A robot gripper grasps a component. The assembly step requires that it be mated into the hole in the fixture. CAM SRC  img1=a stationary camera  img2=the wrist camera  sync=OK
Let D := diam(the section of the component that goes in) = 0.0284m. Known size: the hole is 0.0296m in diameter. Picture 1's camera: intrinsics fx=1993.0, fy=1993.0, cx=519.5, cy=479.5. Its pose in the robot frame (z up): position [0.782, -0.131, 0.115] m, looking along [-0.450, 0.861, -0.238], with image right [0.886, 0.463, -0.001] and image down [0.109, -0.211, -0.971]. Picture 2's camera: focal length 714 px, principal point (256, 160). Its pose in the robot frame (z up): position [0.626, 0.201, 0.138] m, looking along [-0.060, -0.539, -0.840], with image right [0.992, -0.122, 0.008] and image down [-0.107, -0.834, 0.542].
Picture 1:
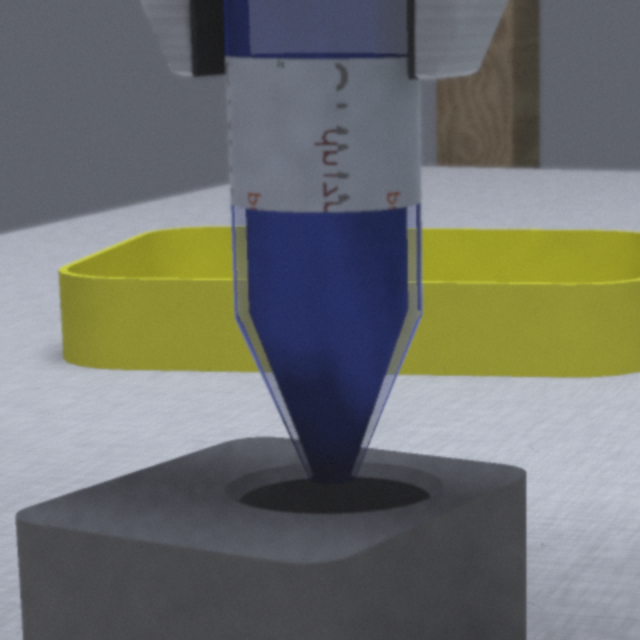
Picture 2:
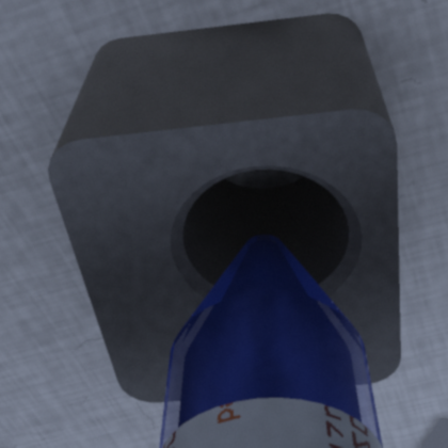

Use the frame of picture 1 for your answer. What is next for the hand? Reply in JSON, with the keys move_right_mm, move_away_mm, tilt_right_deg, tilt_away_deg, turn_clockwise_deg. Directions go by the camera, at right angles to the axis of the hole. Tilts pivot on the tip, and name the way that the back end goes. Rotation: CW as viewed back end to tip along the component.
{"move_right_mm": 0.3, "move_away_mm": -0.2, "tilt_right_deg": 0, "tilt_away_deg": 0, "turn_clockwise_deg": 0}
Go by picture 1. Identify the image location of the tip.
(332, 478)
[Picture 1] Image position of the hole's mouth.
(334, 486)
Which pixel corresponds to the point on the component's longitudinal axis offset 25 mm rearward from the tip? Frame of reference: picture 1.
(328, 318)
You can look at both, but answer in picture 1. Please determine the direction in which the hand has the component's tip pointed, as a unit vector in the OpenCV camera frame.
[0.00, 0.97, 0.24]
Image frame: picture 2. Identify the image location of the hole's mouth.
(266, 245)
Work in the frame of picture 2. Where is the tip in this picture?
(264, 250)
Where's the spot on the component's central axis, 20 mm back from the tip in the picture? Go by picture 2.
(266, 336)
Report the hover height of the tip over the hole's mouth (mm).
1.2
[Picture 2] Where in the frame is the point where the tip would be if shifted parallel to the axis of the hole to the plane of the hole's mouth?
(264, 245)
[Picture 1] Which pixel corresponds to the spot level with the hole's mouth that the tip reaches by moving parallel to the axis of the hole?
(332, 486)
